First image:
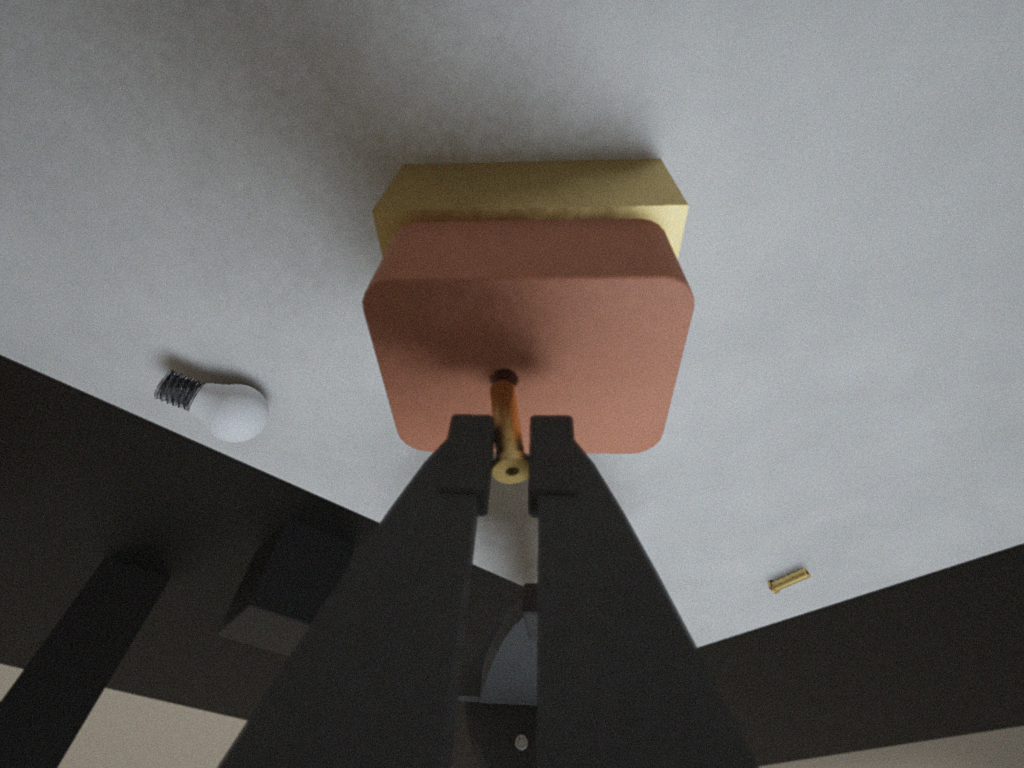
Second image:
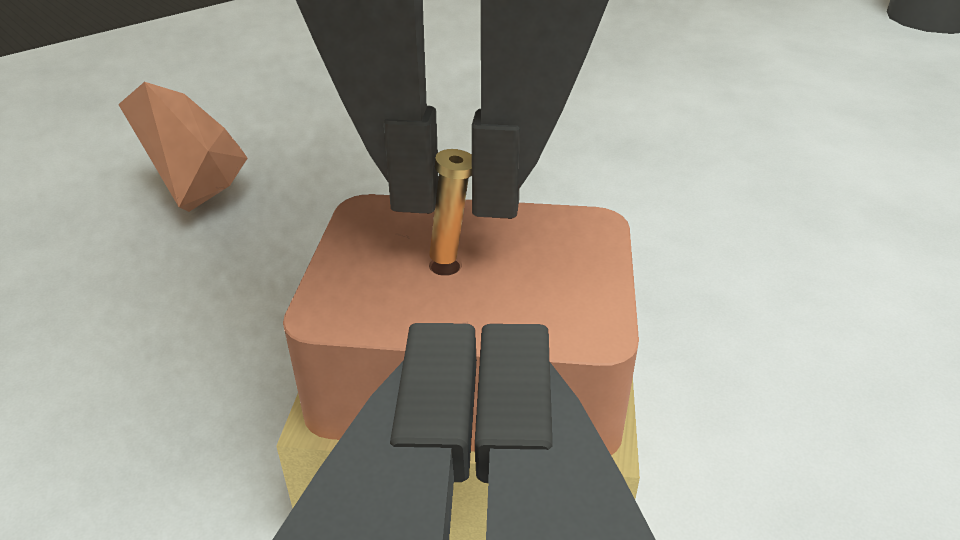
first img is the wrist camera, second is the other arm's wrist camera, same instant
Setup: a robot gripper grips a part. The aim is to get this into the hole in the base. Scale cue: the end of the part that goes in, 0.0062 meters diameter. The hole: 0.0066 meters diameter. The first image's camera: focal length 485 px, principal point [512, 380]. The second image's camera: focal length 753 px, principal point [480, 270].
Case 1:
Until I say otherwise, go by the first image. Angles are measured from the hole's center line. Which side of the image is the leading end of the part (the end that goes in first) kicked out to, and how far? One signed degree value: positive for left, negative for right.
8°
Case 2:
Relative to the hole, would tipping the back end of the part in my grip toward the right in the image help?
No
